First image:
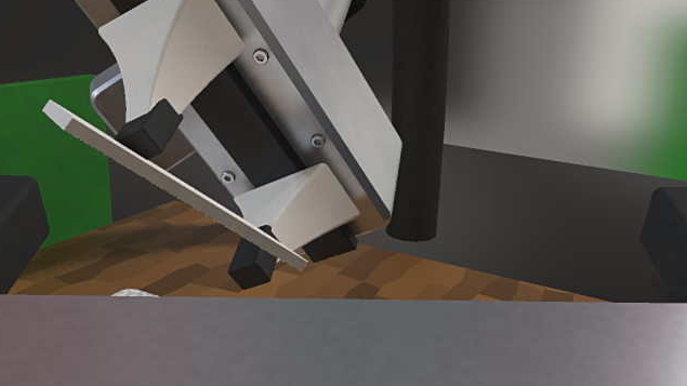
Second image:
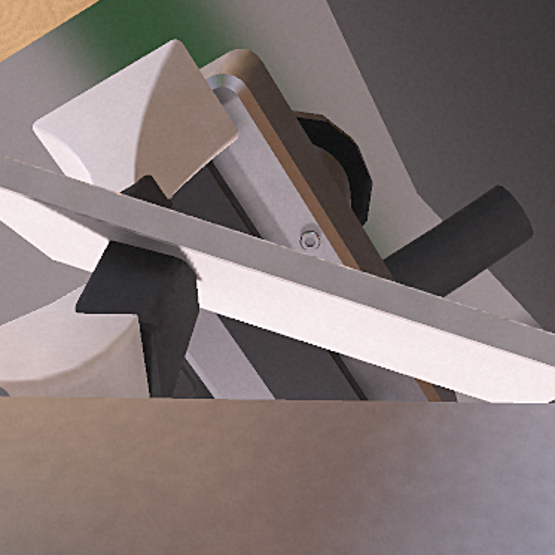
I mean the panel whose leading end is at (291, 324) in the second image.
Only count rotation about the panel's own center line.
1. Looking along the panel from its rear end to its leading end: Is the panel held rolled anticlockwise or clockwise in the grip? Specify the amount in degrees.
Clockwise, 17°
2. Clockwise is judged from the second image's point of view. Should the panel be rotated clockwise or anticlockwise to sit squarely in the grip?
Anticlockwise
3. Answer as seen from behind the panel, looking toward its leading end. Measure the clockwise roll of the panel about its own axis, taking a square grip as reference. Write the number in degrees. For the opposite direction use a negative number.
+17
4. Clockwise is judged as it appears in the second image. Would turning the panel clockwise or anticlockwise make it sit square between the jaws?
Anticlockwise
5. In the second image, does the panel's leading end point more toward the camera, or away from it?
Away
